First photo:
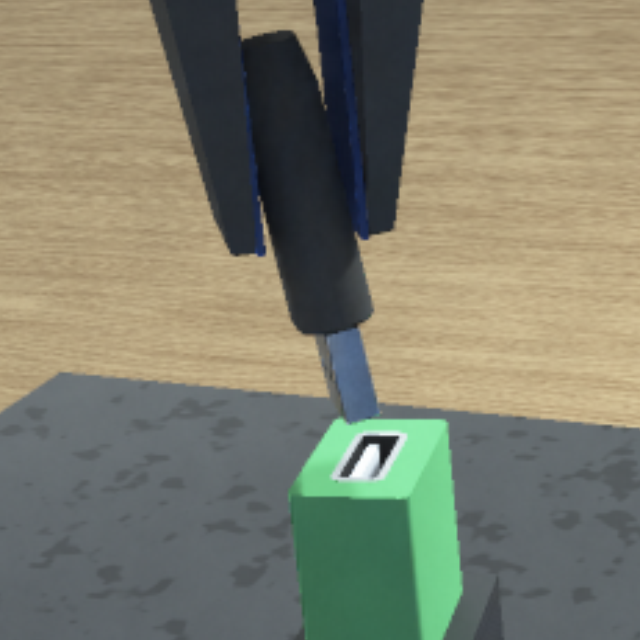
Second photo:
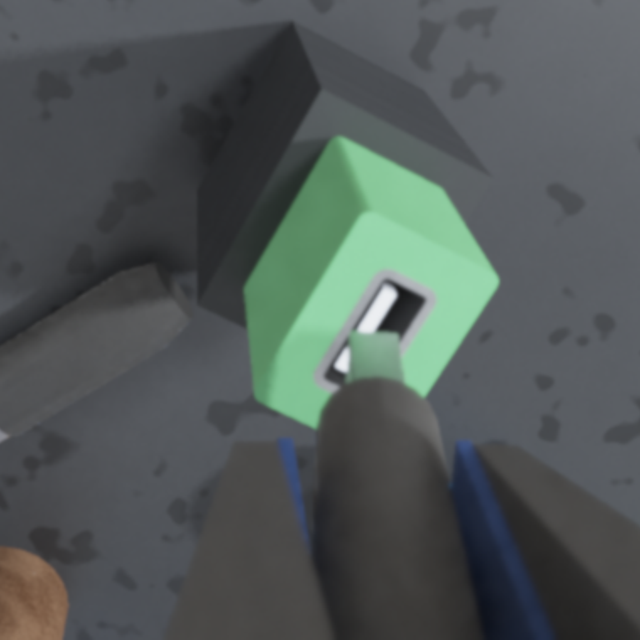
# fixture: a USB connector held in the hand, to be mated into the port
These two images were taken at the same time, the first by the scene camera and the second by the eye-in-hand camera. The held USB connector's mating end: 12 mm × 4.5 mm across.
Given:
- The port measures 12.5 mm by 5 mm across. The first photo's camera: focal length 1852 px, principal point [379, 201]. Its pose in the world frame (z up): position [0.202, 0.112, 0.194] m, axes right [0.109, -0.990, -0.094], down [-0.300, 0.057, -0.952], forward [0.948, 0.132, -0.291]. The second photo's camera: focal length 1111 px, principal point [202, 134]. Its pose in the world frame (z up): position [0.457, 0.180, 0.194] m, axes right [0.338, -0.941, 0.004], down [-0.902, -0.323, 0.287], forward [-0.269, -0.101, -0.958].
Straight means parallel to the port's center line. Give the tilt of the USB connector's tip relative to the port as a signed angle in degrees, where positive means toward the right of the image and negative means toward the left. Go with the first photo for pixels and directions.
+8°
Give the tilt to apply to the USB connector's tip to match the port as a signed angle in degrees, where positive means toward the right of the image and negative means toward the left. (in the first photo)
-8°
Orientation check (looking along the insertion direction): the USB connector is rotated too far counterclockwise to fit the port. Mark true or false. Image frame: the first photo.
True
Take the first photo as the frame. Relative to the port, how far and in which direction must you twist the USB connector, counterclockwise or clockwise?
Twist it 27° clockwise.
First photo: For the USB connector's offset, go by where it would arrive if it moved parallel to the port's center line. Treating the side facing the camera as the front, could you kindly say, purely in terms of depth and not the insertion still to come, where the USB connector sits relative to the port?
In front of it
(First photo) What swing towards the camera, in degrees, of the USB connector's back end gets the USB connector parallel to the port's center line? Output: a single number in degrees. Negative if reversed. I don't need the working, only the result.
4
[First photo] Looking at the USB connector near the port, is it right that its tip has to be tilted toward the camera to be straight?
No
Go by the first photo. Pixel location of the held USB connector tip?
[355, 407]
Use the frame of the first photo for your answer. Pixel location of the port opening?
[370, 456]
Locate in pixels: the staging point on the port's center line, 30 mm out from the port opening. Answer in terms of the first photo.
[346, 233]
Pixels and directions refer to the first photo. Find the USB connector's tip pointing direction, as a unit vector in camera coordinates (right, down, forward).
[0.23, 0.95, 0.22]
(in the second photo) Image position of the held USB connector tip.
[370, 392]
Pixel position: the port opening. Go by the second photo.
[374, 338]
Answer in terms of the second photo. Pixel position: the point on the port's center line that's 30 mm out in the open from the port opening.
[436, 528]
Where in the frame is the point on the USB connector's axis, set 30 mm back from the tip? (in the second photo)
[385, 582]
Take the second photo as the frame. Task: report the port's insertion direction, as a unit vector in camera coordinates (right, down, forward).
[0.00, -0.29, 0.96]
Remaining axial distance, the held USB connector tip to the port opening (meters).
0.0077 m
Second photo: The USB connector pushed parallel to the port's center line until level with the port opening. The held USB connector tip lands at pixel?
[358, 352]
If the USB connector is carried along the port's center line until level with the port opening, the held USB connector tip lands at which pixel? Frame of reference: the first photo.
[361, 463]
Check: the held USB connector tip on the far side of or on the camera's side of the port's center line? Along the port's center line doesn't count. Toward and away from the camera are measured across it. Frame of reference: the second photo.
Far side
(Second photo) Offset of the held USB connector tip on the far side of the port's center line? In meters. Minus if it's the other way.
0.0010
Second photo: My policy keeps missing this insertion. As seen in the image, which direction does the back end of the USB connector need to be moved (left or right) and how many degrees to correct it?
Right, 5 degrees
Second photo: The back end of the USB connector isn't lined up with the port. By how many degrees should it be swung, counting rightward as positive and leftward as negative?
+5°
